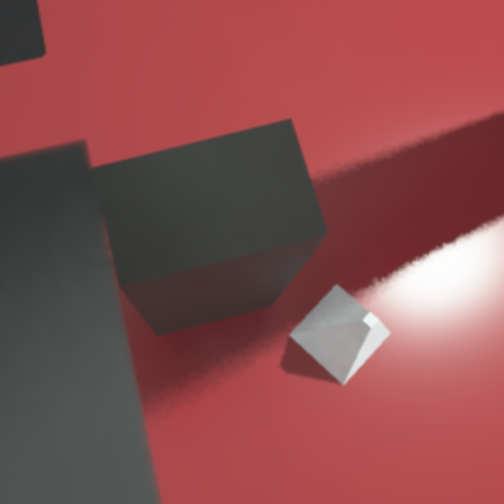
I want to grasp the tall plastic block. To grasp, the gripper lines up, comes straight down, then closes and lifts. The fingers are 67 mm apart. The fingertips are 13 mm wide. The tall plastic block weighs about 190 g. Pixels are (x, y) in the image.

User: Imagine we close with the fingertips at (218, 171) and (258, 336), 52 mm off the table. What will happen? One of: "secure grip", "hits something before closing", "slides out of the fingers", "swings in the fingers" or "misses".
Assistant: secure grip
